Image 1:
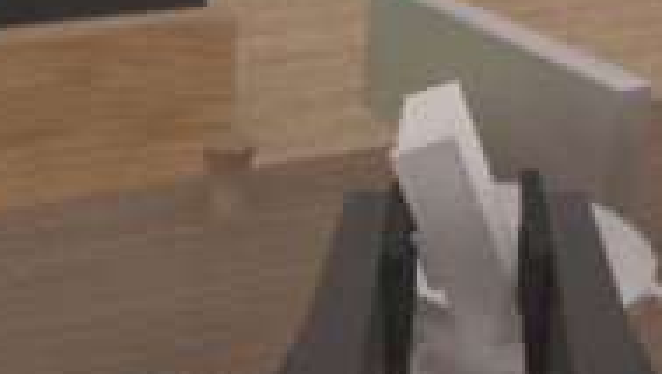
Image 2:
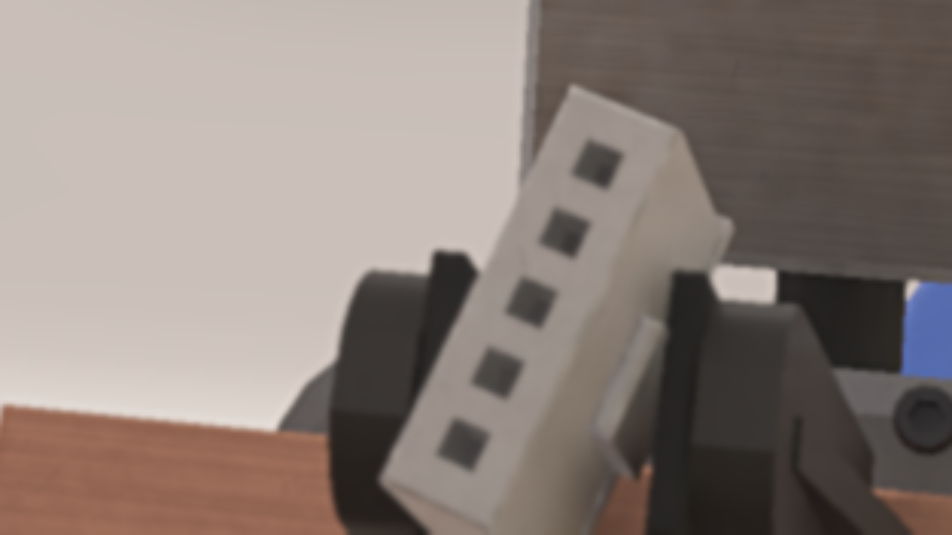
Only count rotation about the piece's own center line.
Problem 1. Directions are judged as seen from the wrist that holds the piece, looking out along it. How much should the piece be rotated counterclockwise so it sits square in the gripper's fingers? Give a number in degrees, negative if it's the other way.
-19
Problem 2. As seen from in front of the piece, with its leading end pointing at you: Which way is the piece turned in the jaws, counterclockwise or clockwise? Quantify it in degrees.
19 degrees clockwise
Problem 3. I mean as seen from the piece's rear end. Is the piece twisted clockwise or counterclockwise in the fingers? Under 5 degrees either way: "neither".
counterclockwise
